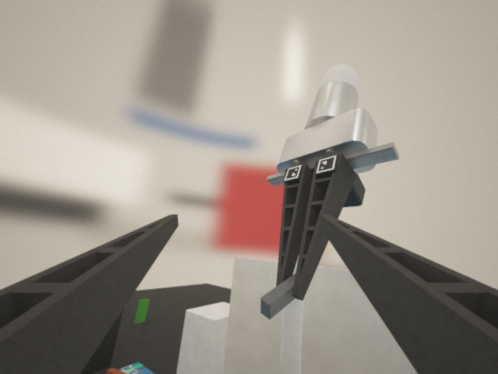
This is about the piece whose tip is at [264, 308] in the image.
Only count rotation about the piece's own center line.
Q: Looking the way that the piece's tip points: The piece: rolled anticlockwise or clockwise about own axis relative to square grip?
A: Anticlockwise
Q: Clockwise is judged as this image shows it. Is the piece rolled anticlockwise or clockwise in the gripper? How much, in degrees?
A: 16.0° clockwise
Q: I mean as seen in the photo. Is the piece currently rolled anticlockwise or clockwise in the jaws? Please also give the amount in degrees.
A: 16.0° clockwise
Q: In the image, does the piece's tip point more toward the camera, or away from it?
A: Toward
